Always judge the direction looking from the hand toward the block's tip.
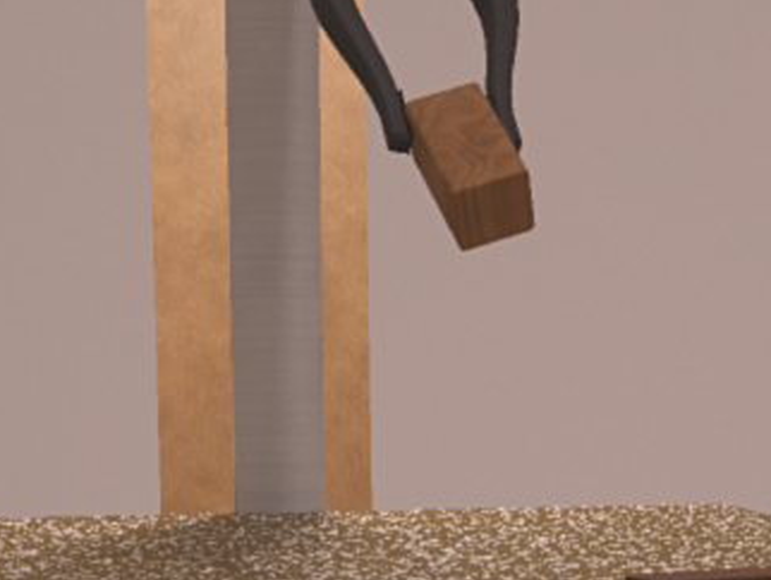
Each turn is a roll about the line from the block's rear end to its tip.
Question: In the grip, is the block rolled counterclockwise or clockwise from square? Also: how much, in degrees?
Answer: Clockwise, 19°

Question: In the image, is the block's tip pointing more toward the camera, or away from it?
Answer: Toward
